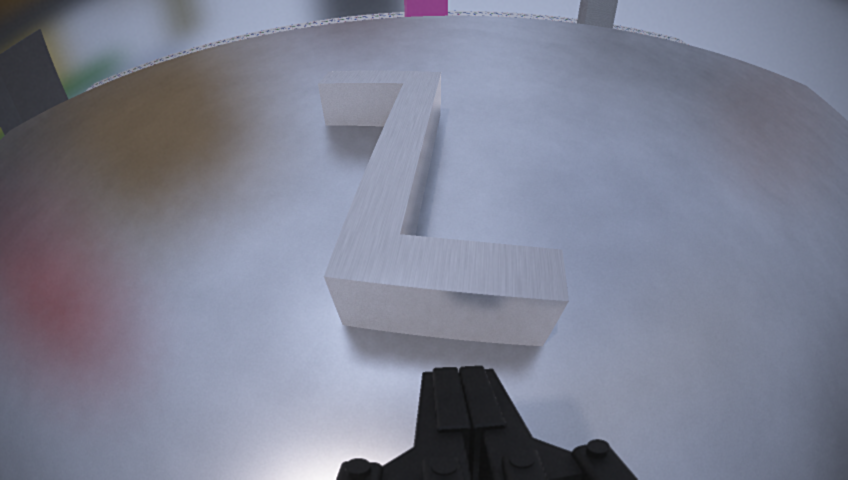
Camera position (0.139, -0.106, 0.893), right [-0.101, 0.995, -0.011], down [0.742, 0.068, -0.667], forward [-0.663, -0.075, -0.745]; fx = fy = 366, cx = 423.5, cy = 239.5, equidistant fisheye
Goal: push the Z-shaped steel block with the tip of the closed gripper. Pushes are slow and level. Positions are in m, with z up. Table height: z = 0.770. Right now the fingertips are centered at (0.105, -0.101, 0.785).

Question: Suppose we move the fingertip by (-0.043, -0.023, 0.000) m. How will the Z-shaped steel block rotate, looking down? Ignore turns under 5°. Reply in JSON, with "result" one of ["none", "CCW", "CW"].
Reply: {"result": "none"}
